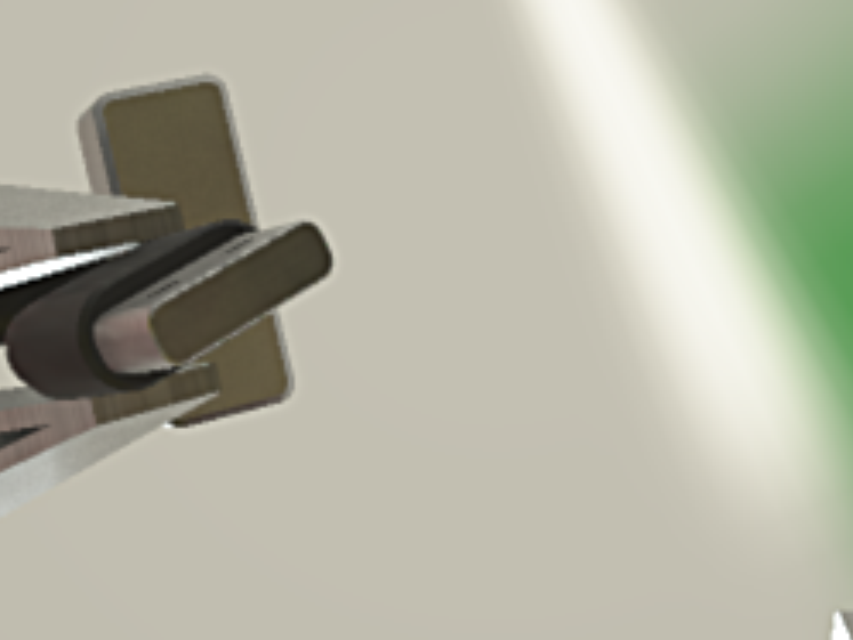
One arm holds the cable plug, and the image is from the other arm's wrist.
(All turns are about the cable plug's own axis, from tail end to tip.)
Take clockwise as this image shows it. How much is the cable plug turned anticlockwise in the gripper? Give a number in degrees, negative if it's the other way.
+15
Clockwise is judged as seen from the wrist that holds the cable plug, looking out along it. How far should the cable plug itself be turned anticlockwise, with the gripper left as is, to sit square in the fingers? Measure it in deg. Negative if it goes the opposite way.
+15
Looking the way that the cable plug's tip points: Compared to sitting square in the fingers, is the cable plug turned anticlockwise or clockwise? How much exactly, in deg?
clockwise, 15 degrees
